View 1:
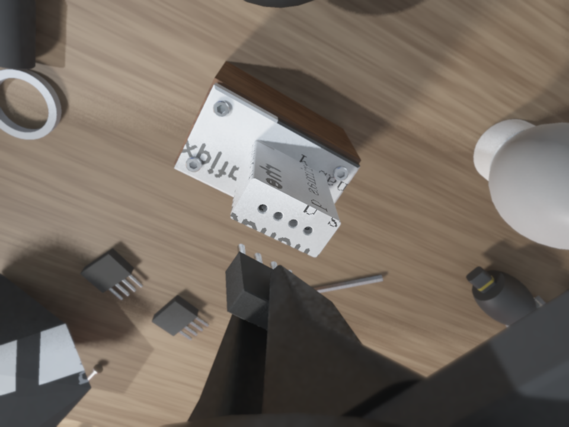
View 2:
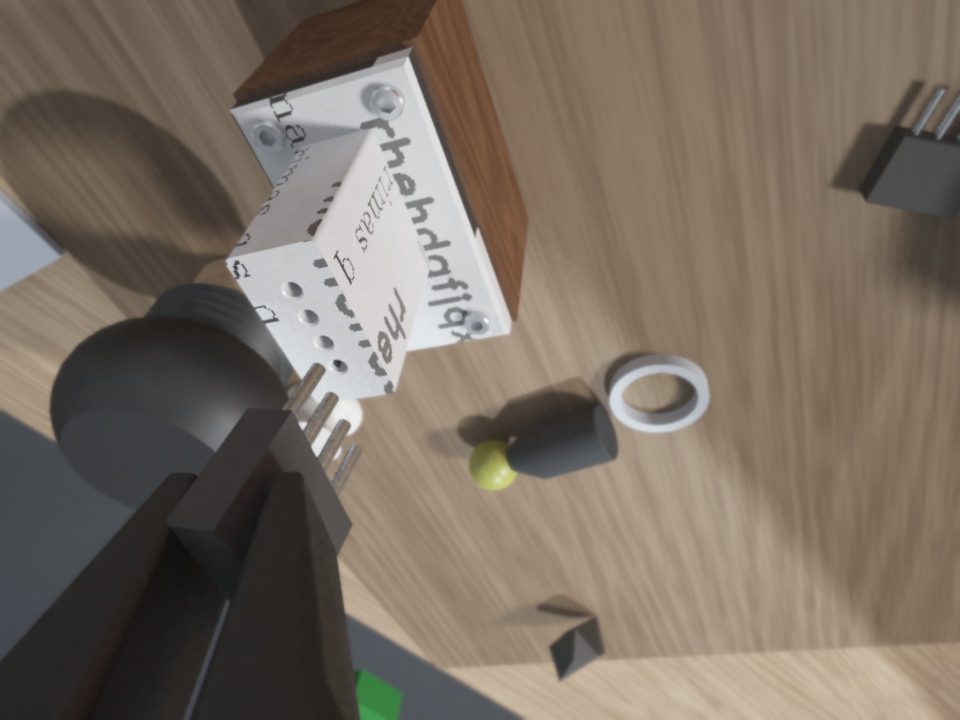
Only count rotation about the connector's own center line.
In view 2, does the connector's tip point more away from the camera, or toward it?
away
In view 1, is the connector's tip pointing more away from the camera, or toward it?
away
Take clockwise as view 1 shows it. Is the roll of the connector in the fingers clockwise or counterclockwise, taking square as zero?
counterclockwise
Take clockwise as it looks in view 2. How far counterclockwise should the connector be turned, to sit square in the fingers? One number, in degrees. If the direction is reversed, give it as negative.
-6.6
